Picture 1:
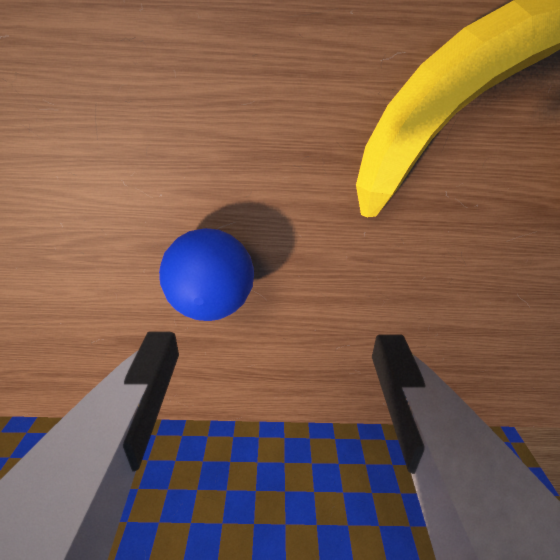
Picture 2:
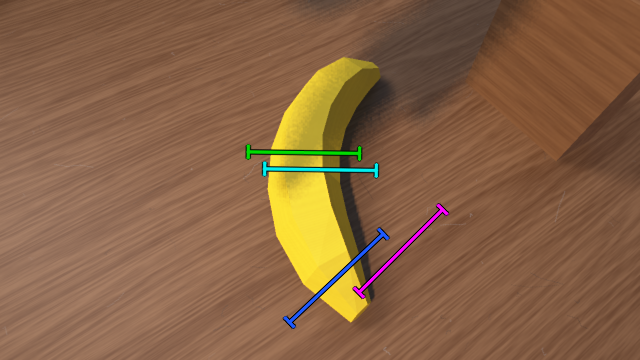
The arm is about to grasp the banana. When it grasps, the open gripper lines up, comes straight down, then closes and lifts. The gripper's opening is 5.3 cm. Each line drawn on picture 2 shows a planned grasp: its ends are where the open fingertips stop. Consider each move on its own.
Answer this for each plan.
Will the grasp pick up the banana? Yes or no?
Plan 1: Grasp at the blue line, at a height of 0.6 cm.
Yes
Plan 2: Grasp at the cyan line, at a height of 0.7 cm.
Yes
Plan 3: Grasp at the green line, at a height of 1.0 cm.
Yes
